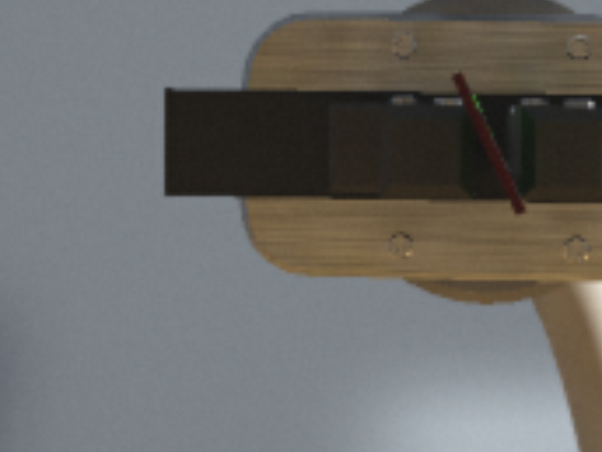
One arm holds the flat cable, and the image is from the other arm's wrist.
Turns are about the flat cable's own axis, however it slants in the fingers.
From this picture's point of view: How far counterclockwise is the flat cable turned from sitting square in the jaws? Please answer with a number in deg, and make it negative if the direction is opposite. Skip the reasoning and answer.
26
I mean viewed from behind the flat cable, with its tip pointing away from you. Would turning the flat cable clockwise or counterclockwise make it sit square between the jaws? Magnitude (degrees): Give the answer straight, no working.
26° counterclockwise
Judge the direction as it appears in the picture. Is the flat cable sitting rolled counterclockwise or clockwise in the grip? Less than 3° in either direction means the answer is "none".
Counterclockwise
